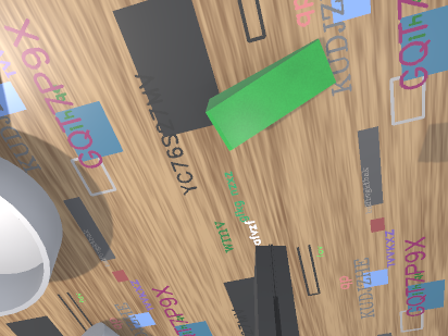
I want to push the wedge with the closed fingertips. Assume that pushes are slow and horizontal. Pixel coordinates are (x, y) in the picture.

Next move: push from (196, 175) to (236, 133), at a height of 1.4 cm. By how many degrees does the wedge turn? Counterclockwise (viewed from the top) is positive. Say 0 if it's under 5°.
0
